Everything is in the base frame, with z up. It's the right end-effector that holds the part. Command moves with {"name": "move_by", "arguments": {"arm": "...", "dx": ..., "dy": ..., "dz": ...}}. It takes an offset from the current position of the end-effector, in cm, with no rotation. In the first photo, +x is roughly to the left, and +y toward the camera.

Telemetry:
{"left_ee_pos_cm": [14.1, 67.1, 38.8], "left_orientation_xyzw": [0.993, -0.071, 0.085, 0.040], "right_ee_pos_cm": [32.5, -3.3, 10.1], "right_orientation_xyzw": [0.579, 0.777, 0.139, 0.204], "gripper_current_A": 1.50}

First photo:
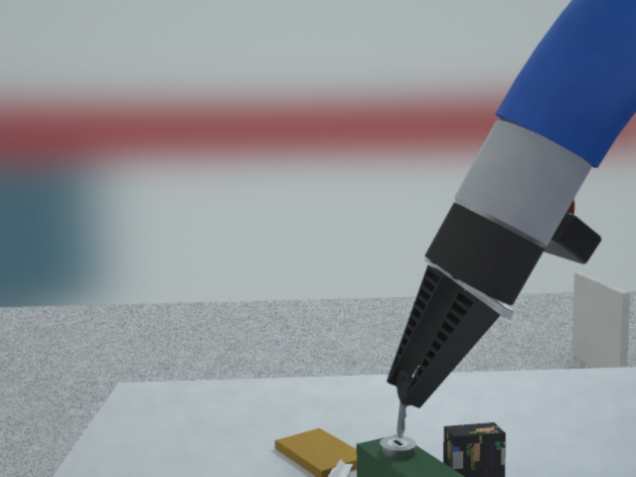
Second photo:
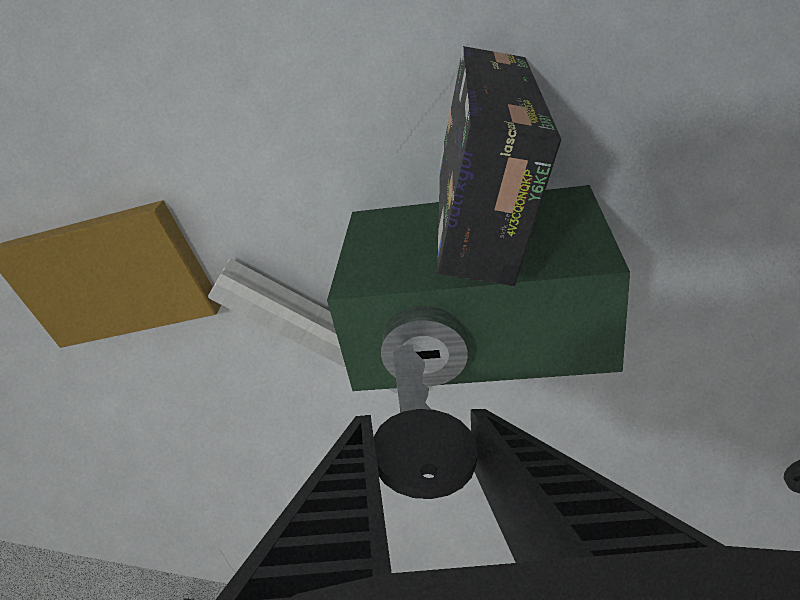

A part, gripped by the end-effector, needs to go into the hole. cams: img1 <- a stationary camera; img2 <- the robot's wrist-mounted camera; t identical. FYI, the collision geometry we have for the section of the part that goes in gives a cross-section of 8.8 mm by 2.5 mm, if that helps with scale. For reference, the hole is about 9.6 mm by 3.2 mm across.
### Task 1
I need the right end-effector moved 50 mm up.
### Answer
{"name": "move_by", "arguments": {"arm": "right", "dx": 0.0, "dy": 0.0, "dz": 5.0}}
